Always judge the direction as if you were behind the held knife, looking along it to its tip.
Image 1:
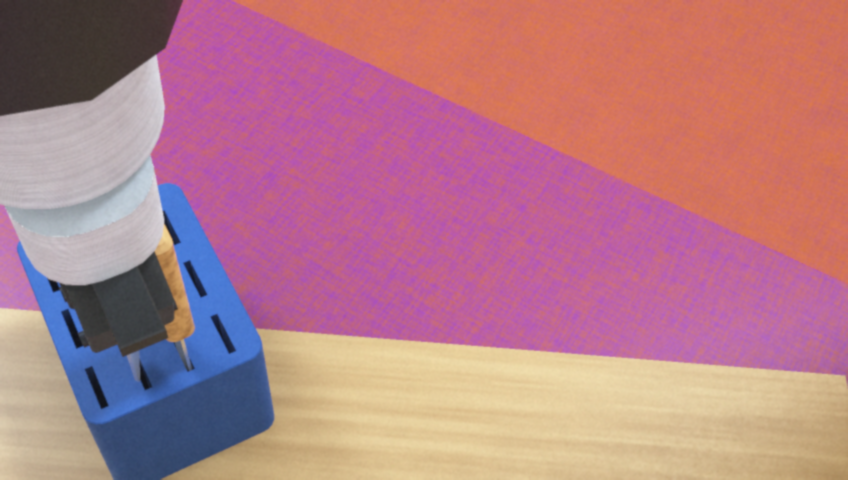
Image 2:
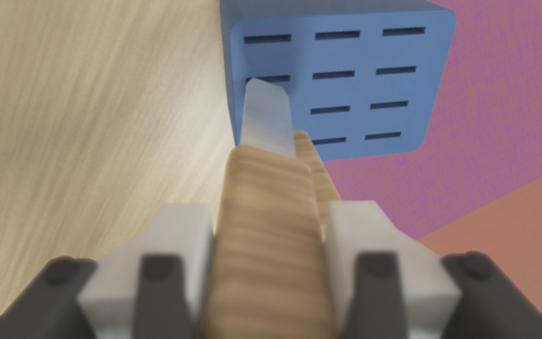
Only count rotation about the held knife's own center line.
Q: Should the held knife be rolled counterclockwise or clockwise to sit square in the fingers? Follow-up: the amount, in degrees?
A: counterclockwise, 20 degrees
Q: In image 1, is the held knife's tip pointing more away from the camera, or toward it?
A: away
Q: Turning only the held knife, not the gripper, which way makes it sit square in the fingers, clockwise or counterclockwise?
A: counterclockwise
